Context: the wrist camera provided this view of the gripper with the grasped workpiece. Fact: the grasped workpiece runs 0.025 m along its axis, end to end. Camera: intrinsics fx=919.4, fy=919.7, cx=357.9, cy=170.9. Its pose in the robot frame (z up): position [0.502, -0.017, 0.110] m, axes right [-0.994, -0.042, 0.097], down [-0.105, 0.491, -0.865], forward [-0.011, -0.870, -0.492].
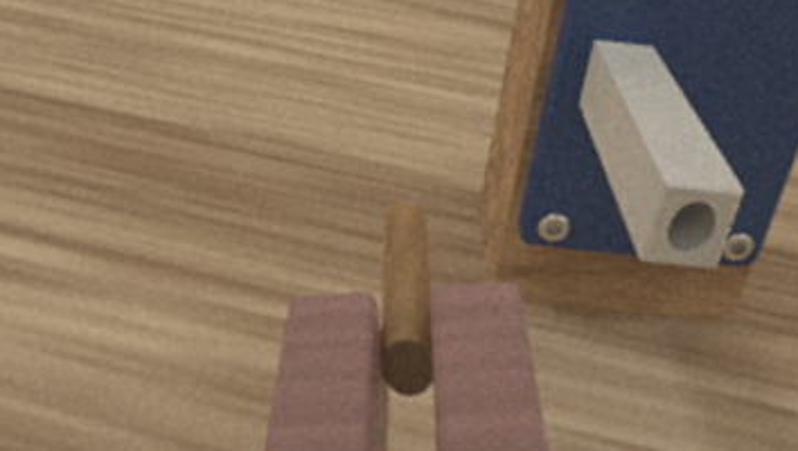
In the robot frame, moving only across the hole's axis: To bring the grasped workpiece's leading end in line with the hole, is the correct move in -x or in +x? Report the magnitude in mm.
-x, 34.9 mm
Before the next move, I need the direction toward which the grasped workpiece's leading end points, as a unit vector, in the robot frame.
[0.01, -1.00, 0.01]
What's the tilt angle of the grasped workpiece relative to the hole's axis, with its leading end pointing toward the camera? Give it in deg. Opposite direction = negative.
+1
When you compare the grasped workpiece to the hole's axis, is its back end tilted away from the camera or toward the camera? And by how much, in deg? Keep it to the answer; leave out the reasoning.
away, 1°
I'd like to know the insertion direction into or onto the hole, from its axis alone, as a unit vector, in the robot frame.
[0.00, -1.00, 0.00]
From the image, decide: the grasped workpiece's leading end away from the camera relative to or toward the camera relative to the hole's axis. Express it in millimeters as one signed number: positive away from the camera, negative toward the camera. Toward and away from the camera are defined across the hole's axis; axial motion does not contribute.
-10.8
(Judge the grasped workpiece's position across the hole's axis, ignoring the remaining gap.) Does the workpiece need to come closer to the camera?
No.
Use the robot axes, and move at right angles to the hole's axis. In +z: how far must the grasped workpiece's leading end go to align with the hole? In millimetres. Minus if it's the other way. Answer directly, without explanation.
+3.1
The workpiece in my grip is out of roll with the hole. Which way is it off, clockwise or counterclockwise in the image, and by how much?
Counterclockwise, by 12°.
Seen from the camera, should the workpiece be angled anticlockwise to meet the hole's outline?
No
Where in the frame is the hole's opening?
(691,228)
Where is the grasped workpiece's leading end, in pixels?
(405,227)
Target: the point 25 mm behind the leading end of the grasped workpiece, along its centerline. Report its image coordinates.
(408,367)
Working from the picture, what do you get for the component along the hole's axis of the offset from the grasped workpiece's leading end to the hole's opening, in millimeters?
1.8 mm
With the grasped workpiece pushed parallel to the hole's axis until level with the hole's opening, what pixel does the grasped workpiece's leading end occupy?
(405,219)
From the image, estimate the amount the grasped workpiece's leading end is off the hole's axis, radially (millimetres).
35.0 mm
